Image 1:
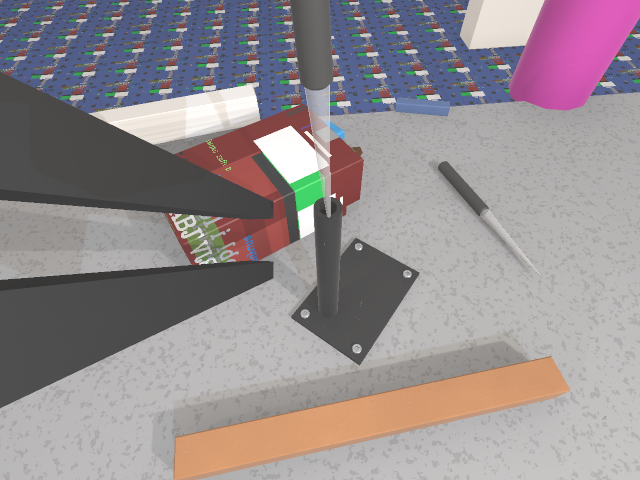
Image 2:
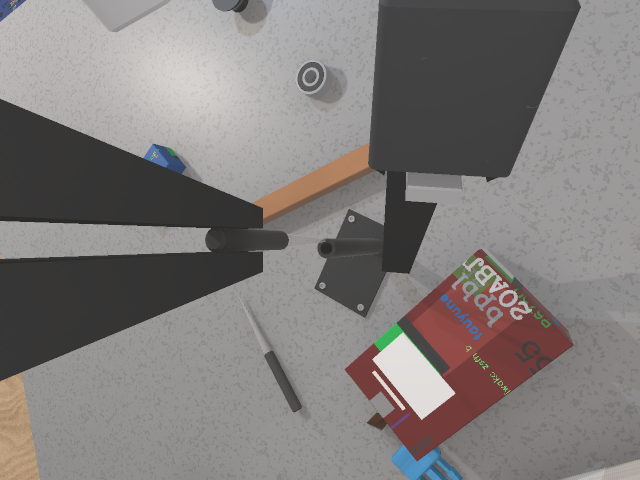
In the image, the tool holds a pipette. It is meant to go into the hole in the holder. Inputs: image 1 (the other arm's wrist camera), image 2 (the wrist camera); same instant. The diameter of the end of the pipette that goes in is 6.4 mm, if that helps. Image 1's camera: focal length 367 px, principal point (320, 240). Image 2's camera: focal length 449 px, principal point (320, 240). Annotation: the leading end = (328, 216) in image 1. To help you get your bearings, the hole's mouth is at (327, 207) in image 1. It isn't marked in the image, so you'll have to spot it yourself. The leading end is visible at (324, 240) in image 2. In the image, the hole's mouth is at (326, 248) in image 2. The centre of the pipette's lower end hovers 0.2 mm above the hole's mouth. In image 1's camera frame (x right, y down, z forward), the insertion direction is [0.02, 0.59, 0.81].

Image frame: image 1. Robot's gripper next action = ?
Tilt the pipette's rear end 3.3 degrees right, pivoting on its leading end. Shift the pipette 4 mm to the far side. Then push it straight in.

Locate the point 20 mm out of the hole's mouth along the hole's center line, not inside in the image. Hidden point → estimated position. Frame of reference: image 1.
(327, 166)

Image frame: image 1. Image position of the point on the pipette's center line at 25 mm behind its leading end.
(323, 163)

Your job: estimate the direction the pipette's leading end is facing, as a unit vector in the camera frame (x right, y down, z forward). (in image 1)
[0.08, 0.59, 0.80]

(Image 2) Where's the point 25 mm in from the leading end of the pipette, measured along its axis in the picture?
(305, 240)

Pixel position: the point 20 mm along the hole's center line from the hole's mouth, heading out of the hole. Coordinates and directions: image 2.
(309, 249)

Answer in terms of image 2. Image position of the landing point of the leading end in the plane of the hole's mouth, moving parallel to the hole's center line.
(324, 240)

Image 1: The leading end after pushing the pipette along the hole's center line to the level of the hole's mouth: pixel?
(328, 216)
